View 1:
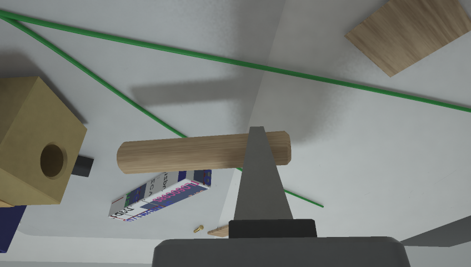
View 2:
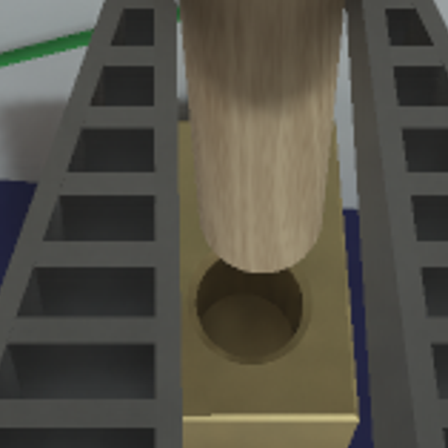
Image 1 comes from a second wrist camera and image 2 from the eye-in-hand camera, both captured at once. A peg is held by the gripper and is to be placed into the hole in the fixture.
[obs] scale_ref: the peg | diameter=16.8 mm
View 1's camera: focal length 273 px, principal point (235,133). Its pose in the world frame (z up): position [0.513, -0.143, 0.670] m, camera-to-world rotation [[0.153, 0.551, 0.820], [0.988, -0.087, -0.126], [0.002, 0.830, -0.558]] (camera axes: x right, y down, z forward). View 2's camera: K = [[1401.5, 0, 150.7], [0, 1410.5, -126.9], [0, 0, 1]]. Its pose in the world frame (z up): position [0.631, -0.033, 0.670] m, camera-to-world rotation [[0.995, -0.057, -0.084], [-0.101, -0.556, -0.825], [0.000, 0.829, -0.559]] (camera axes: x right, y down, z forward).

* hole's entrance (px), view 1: (54,160)
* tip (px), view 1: (123,158)
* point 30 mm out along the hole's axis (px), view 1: (109,158)
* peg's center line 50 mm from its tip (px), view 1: (217,152)
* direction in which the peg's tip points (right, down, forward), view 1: [-0.99, 0.07, 0.09]
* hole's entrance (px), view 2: (249,300)
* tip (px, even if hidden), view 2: (260,217)
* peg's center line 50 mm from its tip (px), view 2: (261,50)
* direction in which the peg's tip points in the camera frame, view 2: [0.06, 0.56, 0.83]
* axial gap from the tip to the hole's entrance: 37.0 mm
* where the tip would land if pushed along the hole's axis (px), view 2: (250,300)
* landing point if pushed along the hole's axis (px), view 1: (54,160)

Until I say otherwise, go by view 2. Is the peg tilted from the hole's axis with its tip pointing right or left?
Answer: right

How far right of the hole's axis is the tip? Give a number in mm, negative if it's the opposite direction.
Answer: 0.1
